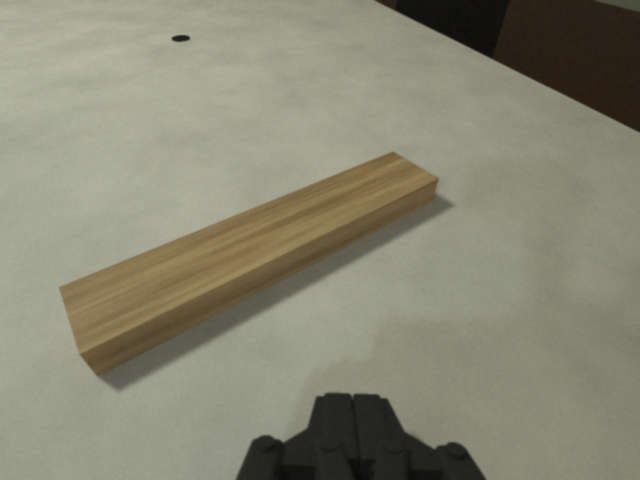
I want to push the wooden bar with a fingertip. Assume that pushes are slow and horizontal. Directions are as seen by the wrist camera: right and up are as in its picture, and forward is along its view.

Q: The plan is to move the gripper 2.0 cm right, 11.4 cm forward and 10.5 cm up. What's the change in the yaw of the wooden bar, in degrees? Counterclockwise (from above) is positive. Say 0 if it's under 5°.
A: 25
